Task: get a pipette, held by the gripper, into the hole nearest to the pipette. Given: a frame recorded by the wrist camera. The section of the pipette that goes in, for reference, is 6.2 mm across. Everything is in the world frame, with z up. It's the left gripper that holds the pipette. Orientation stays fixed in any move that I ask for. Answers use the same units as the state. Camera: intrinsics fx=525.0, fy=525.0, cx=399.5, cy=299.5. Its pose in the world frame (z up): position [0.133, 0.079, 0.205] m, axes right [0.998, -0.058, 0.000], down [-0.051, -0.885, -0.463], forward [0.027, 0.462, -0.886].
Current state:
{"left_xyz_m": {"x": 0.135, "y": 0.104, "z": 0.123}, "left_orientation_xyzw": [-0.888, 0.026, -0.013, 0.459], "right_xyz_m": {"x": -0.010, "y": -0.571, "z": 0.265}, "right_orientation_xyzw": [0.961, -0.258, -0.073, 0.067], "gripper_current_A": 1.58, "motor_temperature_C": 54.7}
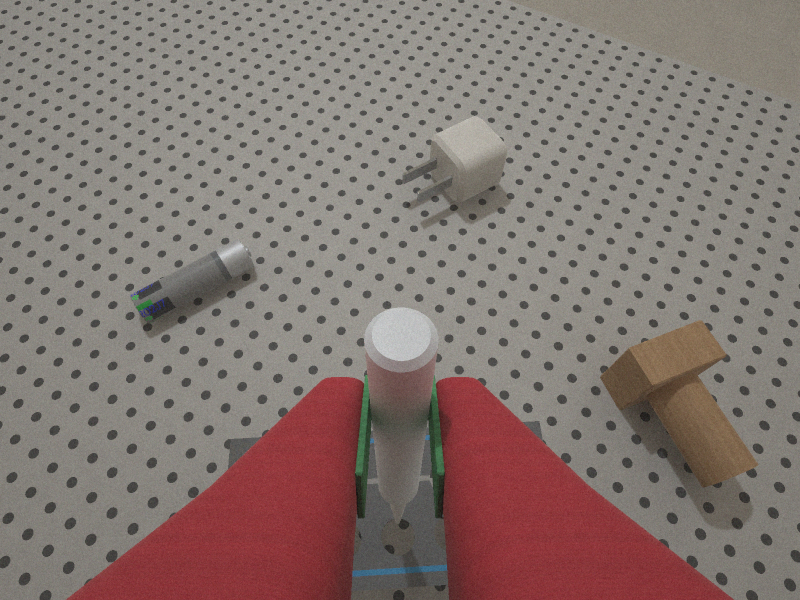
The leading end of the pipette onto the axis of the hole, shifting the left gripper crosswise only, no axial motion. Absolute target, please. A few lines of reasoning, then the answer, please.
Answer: Now at {"x": 0.135, "y": 0.104, "z": 0.123}
Move by {"x": 0.000, "y": -0.004, "z": 0.000}
x: 0.135 + 0.000 = 0.135
y: 0.104 - 0.004 = 0.100
z: 0.123 + 0.000 = 0.123
=> {"x": 0.135, "y": 0.100, "z": 0.123}
